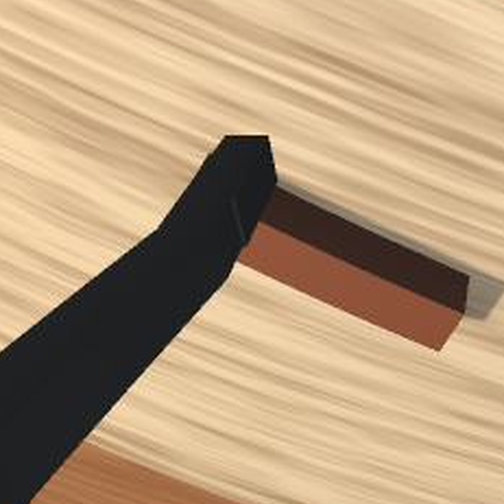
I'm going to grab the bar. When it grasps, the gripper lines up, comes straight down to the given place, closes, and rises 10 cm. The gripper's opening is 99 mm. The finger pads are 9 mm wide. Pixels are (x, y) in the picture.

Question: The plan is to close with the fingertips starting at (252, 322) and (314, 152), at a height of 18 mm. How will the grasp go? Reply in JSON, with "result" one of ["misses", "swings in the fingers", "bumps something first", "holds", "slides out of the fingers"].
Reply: {"result": "holds"}
